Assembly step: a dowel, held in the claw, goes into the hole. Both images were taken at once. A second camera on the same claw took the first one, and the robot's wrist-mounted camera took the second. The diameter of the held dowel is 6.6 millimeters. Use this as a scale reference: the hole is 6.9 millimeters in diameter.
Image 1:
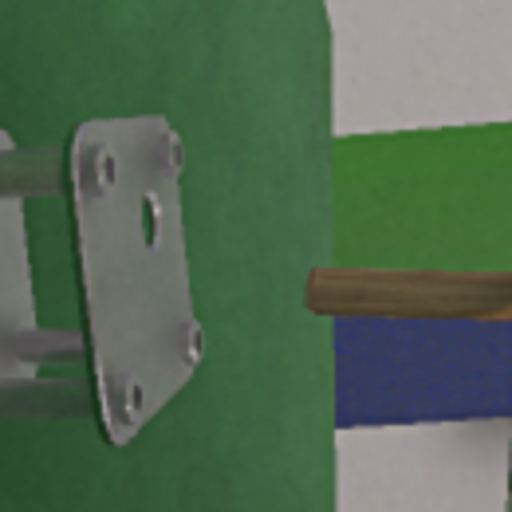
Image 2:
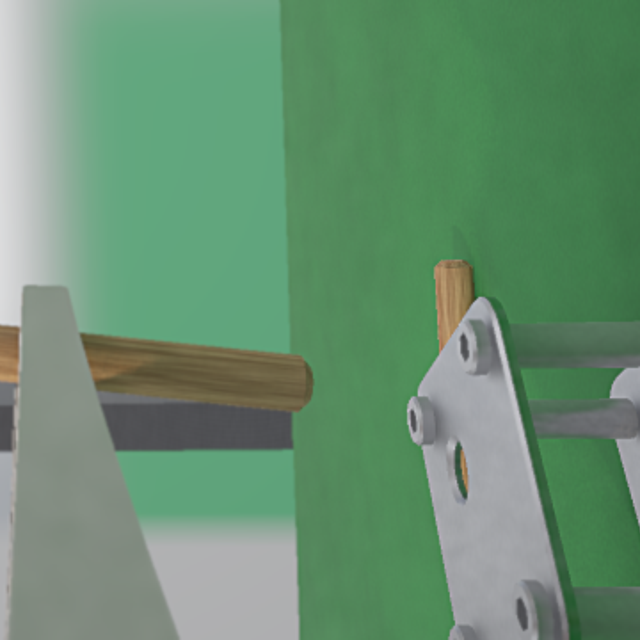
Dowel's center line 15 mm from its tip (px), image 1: [419, 294]
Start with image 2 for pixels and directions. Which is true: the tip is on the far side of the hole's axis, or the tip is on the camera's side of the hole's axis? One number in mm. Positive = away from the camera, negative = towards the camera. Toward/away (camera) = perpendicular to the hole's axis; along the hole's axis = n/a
-8.9
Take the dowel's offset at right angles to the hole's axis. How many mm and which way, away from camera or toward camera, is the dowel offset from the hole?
8.9 mm toward the camera.
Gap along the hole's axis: 18.2 mm
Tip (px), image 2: [308, 384]
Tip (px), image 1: [306, 290]
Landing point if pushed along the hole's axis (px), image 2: [469, 382]
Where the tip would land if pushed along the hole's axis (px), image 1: [176, 298]
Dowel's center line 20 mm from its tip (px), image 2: [137, 366]
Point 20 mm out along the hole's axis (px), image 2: [287, 471]
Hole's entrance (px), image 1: [151, 221]
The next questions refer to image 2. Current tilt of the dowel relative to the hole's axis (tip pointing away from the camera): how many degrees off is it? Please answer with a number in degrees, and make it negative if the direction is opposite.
5
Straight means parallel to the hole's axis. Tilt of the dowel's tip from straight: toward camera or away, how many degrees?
Away, 5°
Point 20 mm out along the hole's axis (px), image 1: [302, 211]
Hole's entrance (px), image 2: [457, 470]
